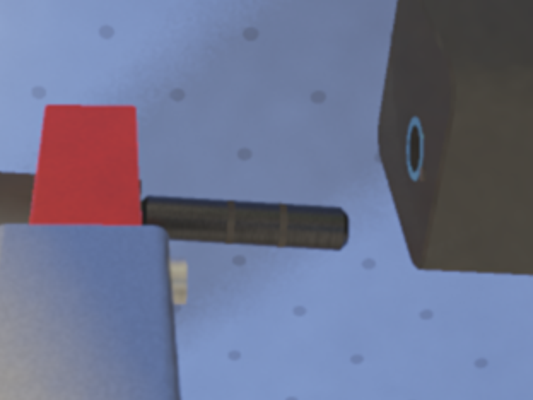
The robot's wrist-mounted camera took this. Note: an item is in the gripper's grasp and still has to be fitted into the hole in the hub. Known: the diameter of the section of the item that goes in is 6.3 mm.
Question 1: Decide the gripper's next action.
Move the item 12.0 mm toward the top of the picture and 2.4 mm toward the viewer. Then guide it straight in.
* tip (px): (346, 229)
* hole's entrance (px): (414, 148)
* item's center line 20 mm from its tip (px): (208, 220)
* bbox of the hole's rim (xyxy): [409, 124, 421, 172]
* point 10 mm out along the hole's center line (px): (344, 145)
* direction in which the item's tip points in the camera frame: [1.00, 0.06, -0.03]
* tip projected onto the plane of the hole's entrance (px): (410, 232)
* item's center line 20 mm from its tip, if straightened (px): (208, 222)
